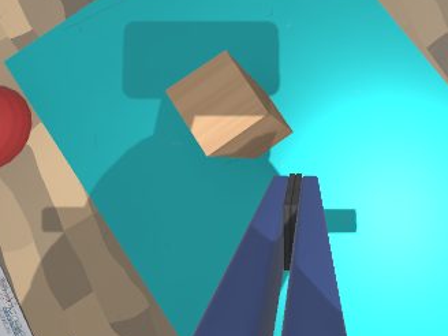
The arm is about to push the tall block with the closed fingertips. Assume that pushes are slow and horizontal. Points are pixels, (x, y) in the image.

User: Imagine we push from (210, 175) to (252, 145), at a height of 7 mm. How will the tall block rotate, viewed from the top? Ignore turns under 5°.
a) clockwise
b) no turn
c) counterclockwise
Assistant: c
